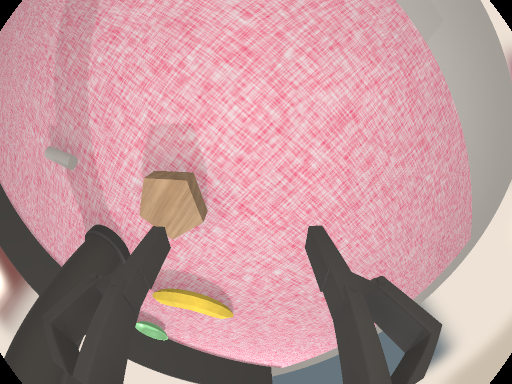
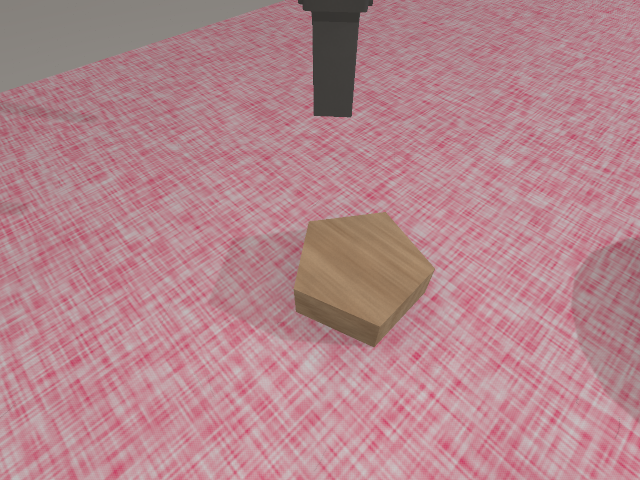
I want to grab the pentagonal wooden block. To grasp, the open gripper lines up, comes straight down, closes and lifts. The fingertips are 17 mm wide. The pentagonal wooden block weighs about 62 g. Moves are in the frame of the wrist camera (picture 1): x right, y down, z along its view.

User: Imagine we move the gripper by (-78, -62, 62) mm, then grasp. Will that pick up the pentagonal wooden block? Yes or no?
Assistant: No
